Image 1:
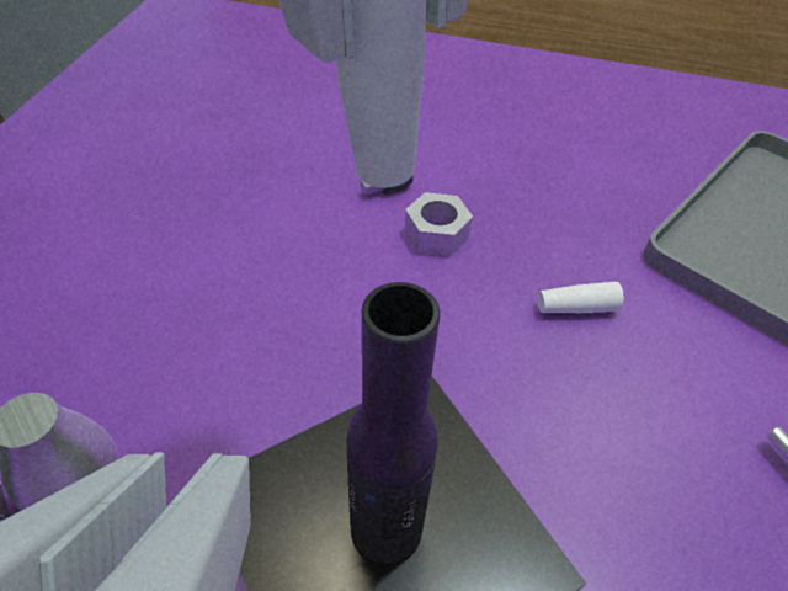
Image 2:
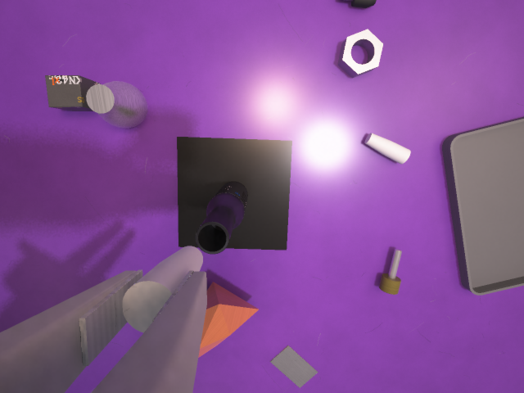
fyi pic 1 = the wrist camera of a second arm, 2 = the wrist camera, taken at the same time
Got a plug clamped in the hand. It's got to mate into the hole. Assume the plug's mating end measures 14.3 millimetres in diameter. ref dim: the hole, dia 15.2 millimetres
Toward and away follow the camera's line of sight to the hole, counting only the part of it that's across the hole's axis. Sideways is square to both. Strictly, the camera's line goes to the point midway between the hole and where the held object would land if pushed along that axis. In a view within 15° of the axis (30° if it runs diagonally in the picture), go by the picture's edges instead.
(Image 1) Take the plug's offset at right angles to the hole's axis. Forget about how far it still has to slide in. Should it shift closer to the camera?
Yes

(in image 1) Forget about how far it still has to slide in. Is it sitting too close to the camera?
No

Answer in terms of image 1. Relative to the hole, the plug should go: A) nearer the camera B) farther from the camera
A

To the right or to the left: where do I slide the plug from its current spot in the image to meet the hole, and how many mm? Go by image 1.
To the right, 4.6 mm

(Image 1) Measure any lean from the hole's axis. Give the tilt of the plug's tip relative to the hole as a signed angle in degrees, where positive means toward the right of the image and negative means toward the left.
+3.7°

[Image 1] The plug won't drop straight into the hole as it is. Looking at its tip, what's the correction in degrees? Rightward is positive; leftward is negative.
-3.7°
